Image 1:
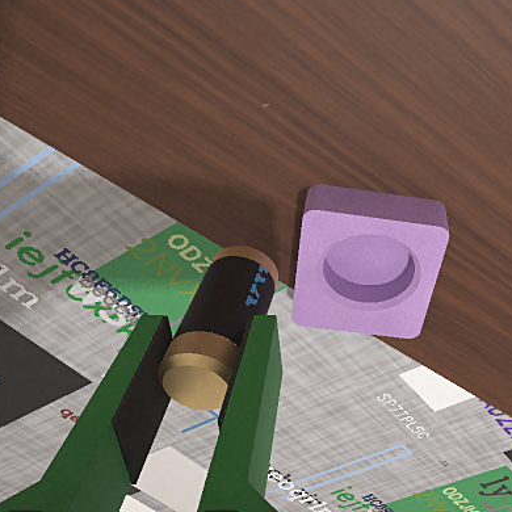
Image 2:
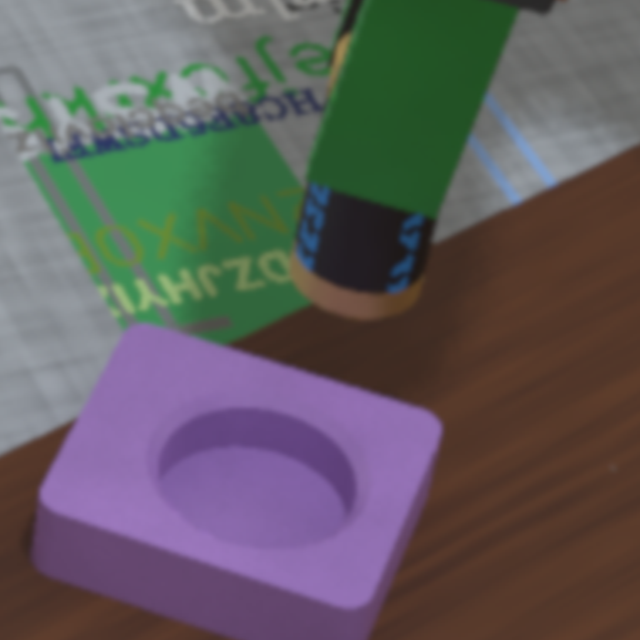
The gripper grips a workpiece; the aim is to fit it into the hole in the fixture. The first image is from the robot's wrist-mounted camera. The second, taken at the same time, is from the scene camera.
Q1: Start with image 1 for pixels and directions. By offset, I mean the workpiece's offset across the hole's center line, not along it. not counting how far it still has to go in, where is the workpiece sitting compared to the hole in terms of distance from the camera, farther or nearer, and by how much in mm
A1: nearer, 2 mm

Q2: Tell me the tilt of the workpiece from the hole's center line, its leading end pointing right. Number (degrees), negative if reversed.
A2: 4.8

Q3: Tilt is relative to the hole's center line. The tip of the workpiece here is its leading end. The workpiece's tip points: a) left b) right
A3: b

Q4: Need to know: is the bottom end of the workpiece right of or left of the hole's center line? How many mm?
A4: Left, 39 mm

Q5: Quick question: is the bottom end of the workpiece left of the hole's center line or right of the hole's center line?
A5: Left
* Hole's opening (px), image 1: (368, 274)
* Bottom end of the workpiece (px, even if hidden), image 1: (246, 268)
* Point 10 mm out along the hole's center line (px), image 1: (368, 295)
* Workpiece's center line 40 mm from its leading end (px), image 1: (203, 371)
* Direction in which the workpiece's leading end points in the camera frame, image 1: [0.08, -0.56, 0.83]
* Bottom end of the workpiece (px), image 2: (352, 286)
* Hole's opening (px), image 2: (258, 468)
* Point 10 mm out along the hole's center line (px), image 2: (267, 421)
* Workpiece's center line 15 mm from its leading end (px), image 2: (369, 211)
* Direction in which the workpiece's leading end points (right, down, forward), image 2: [-0.08, 0.80, 0.59]
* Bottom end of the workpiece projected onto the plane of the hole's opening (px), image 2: (346, 317)
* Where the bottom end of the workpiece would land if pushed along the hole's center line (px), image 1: (250, 253)

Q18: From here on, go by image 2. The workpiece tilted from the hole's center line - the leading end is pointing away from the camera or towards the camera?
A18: Towards
